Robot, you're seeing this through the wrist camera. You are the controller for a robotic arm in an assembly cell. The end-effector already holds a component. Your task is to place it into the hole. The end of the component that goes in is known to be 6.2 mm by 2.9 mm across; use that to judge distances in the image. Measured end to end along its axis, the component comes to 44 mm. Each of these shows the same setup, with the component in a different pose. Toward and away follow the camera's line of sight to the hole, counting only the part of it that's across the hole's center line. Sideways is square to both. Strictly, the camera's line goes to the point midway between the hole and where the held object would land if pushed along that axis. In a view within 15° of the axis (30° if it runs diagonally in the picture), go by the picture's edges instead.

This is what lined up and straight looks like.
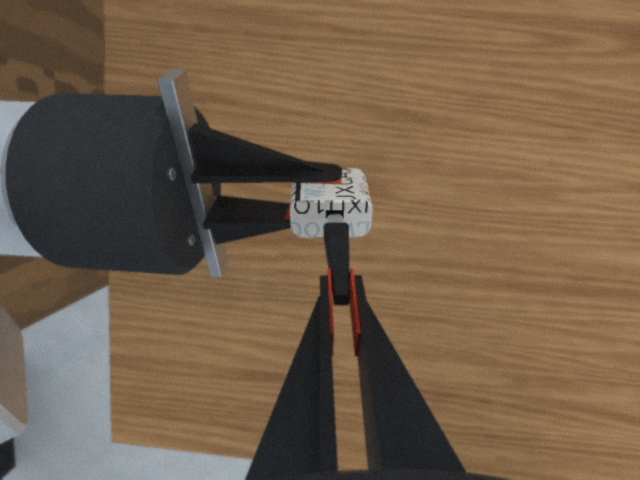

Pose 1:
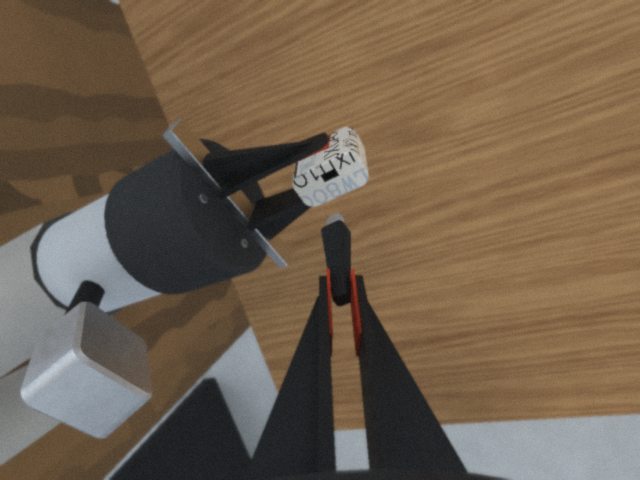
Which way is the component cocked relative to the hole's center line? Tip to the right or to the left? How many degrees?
Left, 2°
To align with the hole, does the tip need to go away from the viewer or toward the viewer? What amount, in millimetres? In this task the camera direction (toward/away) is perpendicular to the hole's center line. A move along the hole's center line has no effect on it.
Toward, 3.9 mm
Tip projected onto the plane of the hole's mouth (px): (334, 182)
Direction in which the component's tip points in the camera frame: [-0.02, -0.64, 0.77]

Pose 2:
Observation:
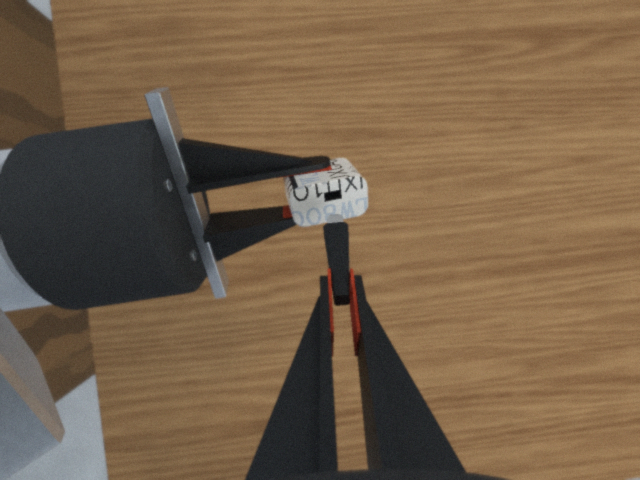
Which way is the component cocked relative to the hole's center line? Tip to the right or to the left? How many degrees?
Right, 14°
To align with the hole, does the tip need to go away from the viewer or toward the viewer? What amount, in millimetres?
Toward, 3.3 mm
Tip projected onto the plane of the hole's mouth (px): (329, 205)
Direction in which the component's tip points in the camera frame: [-0.02, -0.64, 0.77]

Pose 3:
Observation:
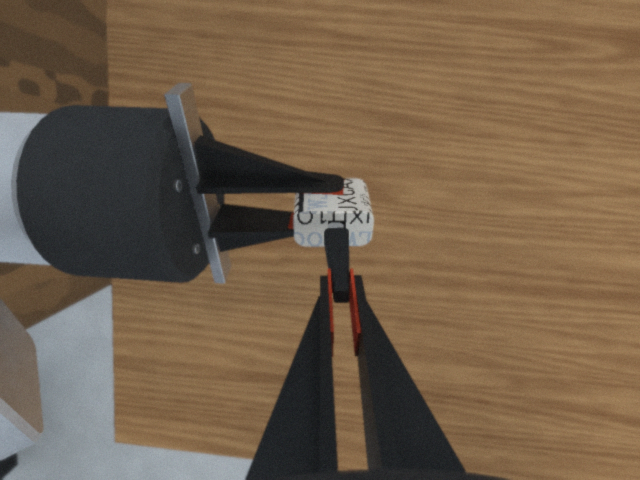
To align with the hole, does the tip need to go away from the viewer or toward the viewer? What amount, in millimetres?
Away, 1.3 mm
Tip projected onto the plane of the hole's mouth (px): (335, 222)
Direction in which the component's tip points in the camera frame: [-0.01, -0.54, 0.84]

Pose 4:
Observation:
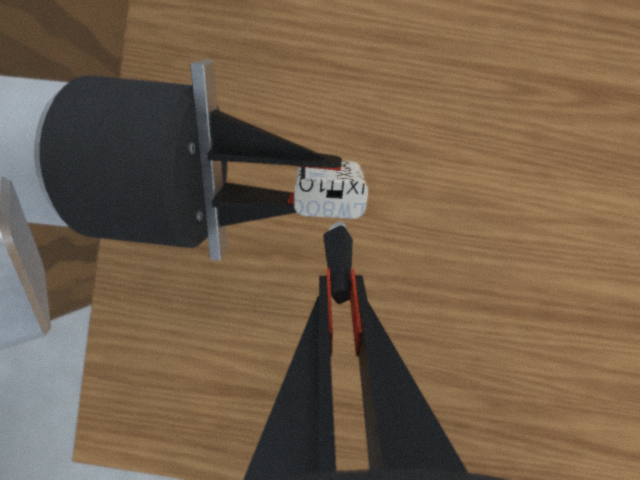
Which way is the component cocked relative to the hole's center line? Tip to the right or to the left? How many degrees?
Right, 2°
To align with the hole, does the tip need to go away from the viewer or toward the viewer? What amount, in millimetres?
Toward, 3.4 mm
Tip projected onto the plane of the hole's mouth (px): (334, 201)
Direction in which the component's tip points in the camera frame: [0.02, -0.54, 0.84]

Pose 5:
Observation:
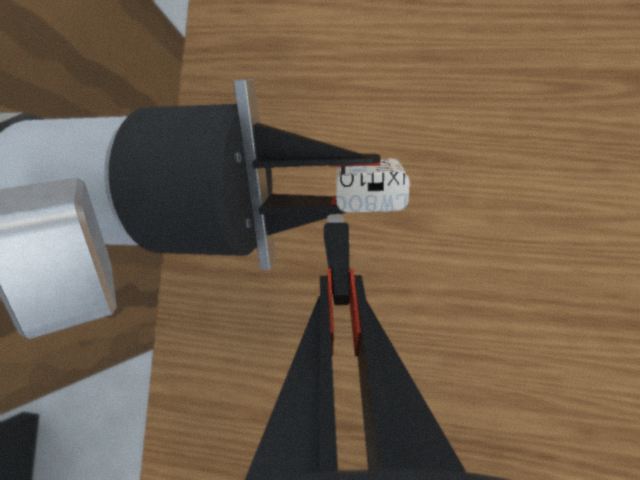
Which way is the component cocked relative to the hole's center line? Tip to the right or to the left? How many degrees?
Left, 2°
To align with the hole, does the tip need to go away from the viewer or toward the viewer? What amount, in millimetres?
Toward, 1.7 mm
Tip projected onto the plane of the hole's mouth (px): (335, 195)
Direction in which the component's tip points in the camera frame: [-0.02, -0.64, 0.77]
